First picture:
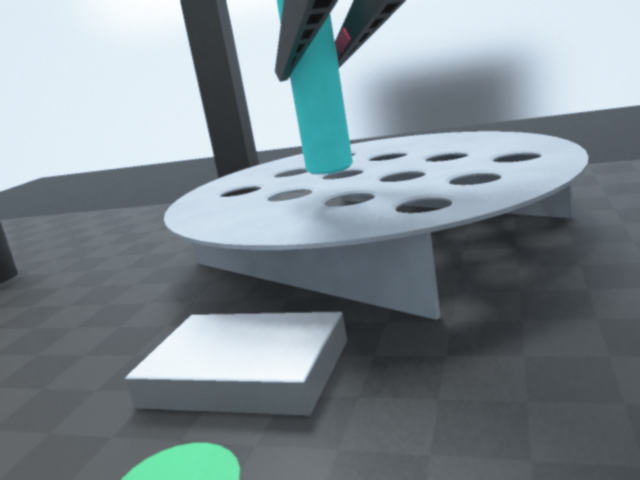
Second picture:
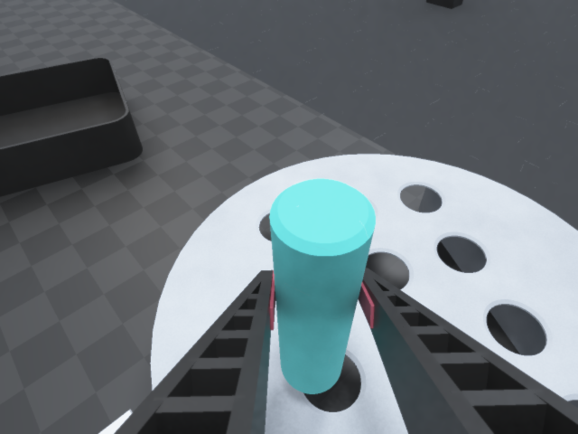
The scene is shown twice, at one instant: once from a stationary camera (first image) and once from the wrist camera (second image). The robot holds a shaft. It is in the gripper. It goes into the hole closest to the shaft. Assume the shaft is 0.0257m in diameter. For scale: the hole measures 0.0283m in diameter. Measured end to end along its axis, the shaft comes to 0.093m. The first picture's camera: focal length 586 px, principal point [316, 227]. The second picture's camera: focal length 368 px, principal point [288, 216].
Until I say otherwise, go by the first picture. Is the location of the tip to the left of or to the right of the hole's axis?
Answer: Left
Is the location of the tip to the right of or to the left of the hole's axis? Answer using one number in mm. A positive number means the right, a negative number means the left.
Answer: -8.0
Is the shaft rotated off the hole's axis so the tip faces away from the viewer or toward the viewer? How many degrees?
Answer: 0.0°
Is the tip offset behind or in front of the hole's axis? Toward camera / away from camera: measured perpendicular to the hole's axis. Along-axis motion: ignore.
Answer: In front
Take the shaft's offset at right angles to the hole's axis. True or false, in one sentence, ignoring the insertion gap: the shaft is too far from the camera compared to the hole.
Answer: False, it is not too far from the camera.
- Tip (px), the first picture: [329, 169]
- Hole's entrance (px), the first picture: [349, 197]
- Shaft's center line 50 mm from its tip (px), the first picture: [314, 74]
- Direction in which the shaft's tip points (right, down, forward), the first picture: [0.17, 0.94, 0.28]
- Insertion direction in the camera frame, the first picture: [0.17, 0.94, 0.28]
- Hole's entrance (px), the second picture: [330, 378]
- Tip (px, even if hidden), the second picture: [310, 363]
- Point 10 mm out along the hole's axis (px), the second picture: [332, 369]
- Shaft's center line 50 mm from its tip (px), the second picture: [315, 302]
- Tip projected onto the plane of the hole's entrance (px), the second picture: [309, 379]
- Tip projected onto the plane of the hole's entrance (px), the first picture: [335, 202]
